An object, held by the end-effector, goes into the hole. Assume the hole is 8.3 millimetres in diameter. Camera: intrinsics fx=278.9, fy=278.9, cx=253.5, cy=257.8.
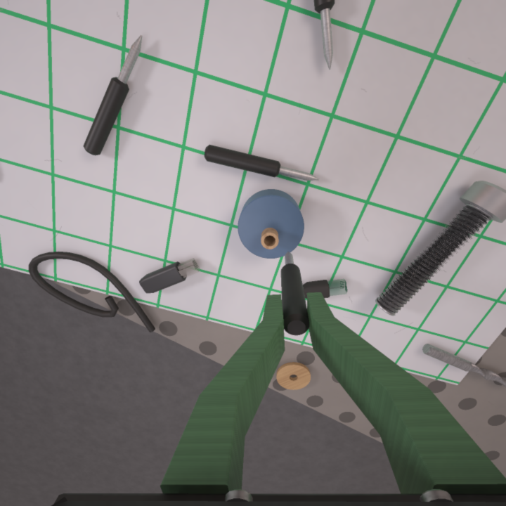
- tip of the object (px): [288, 251]
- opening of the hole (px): [269, 241]
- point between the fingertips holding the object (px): [294, 308]
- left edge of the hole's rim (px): [263, 241]
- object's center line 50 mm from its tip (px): [292, 286]
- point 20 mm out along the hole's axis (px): [269, 252]
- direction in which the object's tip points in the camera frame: [0.07, -0.40, 0.91]
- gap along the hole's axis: 0.0015 m
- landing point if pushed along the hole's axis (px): [288, 251]
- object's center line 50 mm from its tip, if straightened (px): [293, 287]
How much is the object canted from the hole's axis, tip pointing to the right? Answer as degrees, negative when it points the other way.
1
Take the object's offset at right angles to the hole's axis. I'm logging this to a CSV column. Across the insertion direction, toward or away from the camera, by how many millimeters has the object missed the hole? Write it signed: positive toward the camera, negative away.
-8.8
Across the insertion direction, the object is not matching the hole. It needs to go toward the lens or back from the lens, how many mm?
Toward the lens, 8.8 mm.
